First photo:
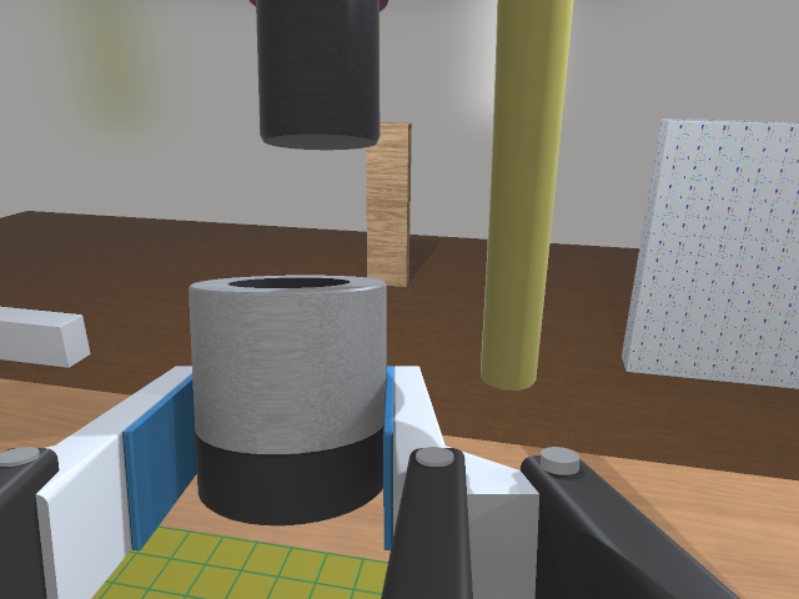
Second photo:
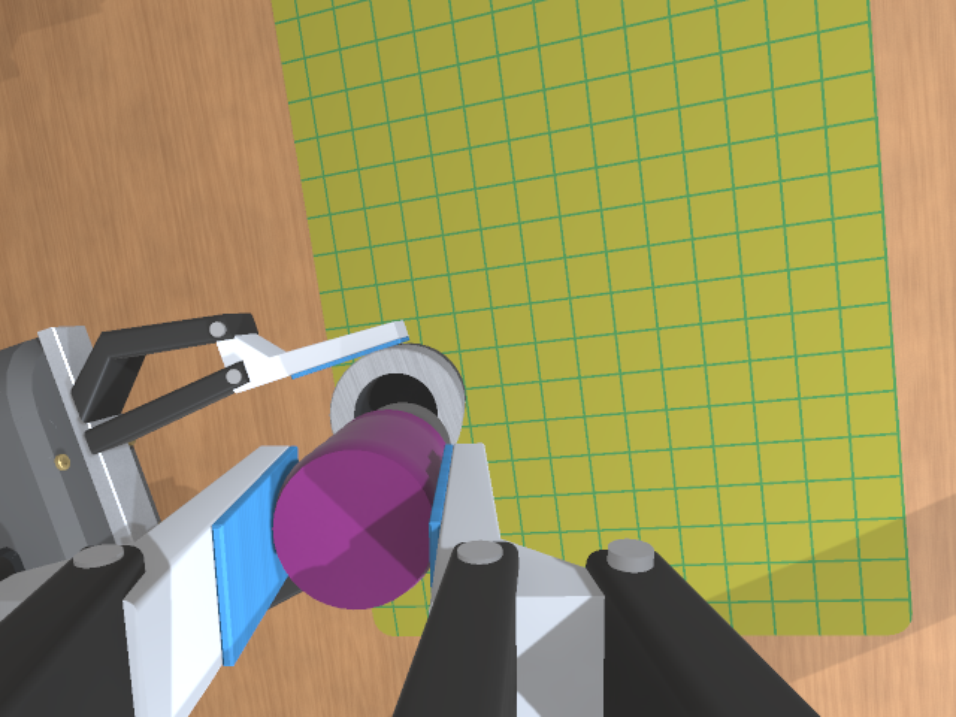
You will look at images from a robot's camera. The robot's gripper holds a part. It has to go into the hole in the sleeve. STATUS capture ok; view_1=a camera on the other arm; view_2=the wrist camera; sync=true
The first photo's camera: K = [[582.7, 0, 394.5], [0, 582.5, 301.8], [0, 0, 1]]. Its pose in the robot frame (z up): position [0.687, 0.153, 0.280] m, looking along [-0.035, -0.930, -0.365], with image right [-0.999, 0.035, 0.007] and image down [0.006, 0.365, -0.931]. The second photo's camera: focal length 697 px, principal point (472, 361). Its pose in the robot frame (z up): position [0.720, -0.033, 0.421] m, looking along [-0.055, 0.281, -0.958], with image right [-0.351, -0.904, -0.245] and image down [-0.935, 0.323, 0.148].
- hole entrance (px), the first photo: (290, 282)
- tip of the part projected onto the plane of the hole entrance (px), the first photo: (323, 280)
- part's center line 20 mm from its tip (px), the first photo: (318, 34)
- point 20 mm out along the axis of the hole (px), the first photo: (287, 177)
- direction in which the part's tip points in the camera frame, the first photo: [0.00, 0.99, 0.13]
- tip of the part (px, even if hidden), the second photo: (403, 449)
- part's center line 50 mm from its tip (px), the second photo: (368, 506)
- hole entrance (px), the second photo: (395, 414)
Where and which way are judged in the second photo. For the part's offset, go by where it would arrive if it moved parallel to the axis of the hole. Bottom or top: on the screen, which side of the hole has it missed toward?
bottom
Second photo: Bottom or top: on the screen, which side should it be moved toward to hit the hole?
top
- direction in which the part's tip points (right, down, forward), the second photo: [0.02, -0.07, 1.00]
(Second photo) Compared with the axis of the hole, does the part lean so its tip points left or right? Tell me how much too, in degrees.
right, 0.4°
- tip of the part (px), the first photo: (320, 142)
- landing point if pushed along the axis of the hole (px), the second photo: (414, 431)
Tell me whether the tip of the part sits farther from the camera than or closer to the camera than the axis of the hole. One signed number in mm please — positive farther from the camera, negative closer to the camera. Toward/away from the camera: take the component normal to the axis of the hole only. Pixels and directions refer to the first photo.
2.5
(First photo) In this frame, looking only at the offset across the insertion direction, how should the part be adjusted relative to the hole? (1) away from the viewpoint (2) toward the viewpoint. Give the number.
2
